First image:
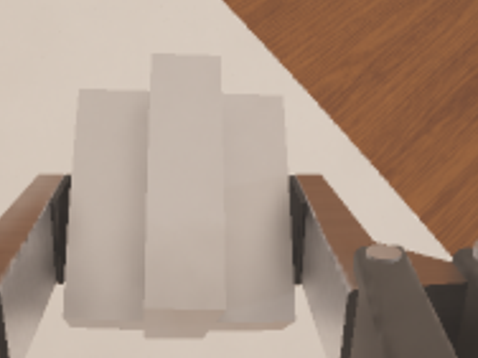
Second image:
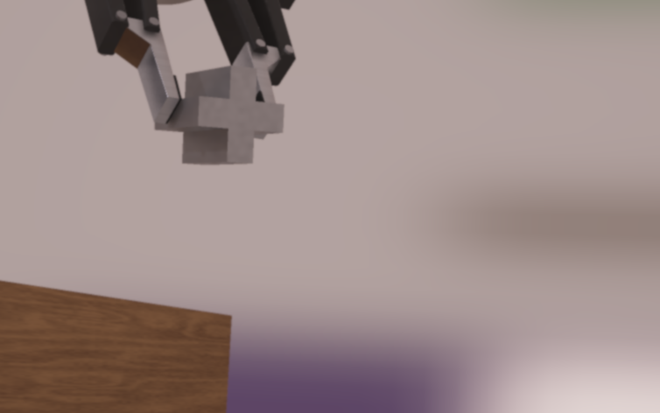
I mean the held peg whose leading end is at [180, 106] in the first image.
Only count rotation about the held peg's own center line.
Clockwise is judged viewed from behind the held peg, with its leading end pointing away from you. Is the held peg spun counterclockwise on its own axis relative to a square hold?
no
